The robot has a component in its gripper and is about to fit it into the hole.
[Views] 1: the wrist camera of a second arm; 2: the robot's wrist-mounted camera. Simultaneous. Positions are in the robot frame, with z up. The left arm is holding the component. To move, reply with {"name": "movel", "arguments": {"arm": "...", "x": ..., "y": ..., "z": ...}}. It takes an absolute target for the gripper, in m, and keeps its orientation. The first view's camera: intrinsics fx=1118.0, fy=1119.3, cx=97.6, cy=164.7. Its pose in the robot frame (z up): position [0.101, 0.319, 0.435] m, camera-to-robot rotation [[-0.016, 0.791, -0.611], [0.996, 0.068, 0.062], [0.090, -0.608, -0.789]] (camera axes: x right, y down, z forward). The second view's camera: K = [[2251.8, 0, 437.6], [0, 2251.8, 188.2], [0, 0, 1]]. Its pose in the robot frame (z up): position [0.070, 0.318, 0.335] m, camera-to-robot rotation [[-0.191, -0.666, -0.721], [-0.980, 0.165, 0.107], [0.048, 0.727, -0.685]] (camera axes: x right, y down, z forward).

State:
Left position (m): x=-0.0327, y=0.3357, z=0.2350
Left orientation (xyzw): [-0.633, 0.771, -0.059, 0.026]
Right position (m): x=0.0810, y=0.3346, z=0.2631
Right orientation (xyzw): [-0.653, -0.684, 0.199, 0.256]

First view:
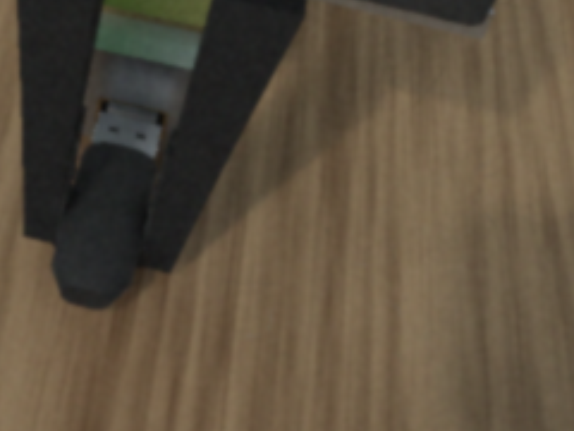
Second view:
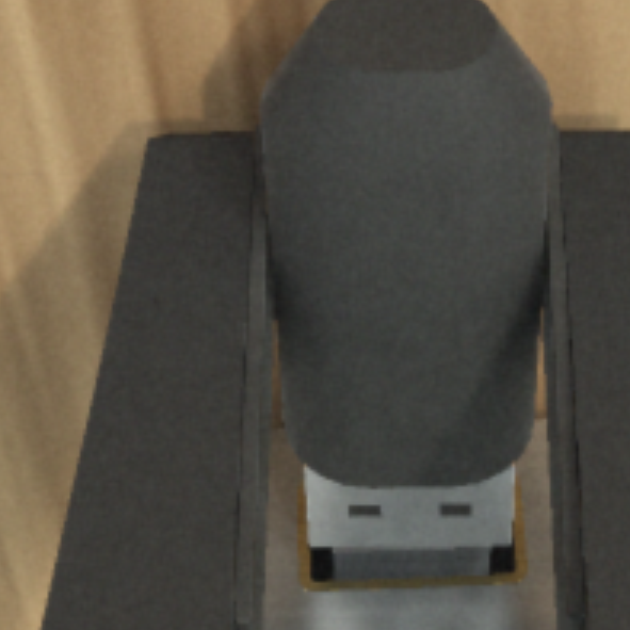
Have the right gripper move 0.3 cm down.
{"name": "movel", "arguments": {"arm": "right", "x": 0.0810, "y": 0.3346, "z": 0.2601}}
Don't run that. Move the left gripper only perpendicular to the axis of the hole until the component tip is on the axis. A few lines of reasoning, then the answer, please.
Now at x=-0.0327, y=0.3357, z=0.2350
Move by x=0.0000, y=0.0000, z=0.0003
x: -0.0327 + 0.0000 = -0.0327
y: 0.3357 + 0.0000 = 0.3357
z: 0.2350 + 0.0003 = 0.2353
So: {"name": "movel", "arguments": {"arm": "left", "x": -0.0327, "y": 0.3357, "z": 0.2353}}
